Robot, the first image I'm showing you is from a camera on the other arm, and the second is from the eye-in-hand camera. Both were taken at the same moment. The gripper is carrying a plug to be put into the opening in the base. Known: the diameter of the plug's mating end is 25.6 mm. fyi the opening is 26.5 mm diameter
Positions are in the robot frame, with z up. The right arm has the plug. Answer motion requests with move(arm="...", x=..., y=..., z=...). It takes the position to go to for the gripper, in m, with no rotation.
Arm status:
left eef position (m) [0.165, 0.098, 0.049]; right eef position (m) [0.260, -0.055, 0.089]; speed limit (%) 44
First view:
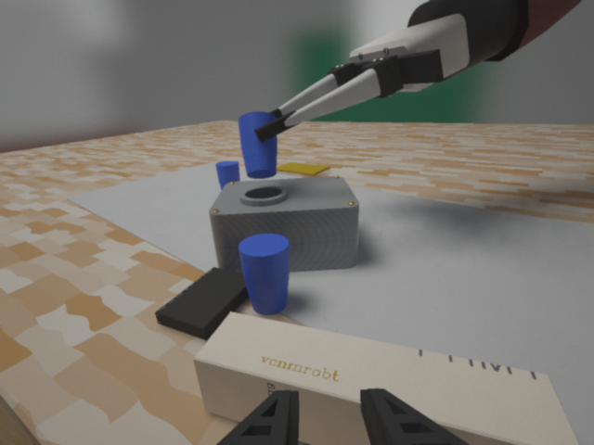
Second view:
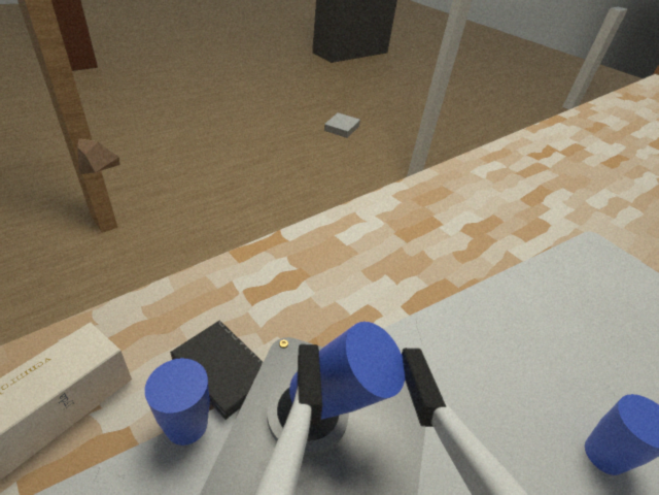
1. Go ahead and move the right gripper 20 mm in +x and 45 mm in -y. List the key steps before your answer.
Now at [0.260, -0.055, 0.089]
Move by [0.020, -0.045, 0.000]
x: 0.260 + 0.020 = 0.280
y: -0.055 - 0.045 = -0.100
z: 0.089 + 0.000 = 0.089
Final answer: move(arm="right", x=0.280, y=-0.100, z=0.089)
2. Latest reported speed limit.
44%
